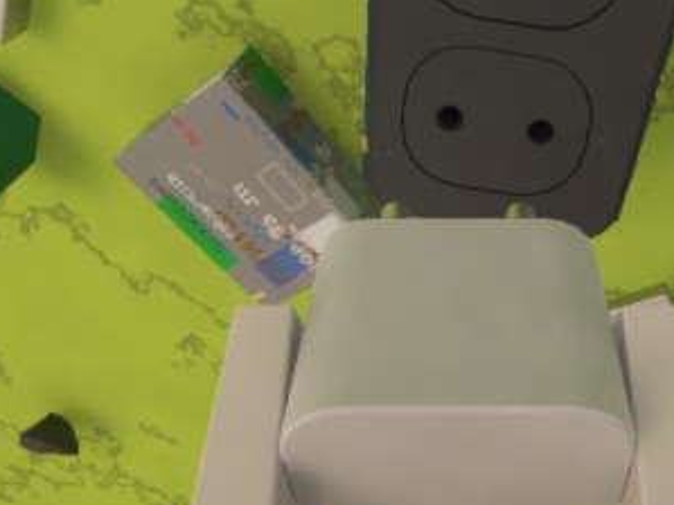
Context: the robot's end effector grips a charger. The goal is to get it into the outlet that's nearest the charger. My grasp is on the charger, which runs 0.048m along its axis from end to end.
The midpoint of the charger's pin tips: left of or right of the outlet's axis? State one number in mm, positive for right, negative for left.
-3.8
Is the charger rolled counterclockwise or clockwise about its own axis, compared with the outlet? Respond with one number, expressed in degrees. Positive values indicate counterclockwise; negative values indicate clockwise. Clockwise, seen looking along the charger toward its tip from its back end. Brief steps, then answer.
Across its tip, its midline runs from (382, 212) to (533, 212)
Matched to the outlet, that would run from (382, 205) to (532, 219)
So it's rolled about 6° counterclockwise
=> 6
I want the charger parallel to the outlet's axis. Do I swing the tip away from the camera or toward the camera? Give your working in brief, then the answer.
If it were straight, the charger would be seen about 32° from end-on
It's seen about 35° from end-on
Its back end leans 35 - 32 = 3° away from the camera, so its tip points toward the camera
=> away
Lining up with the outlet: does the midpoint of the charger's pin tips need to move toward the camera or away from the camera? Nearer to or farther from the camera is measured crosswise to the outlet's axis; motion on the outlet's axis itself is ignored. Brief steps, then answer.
Tip at (458, 212), outlet at (495, 125)
Gap along the axis ≈ 45.7 mm
Pushed straight in, it lands at (482, 91)
Its miss has a component of 31.7 px toward the camera
Scale that way ≈ 4.66 px/mm
Offset = 31.7 / 4.66 = 6.8 mm
=> away
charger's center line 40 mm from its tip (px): (458, 415)
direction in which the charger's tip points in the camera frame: [0.00, -0.69, 0.73]
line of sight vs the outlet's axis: 26°
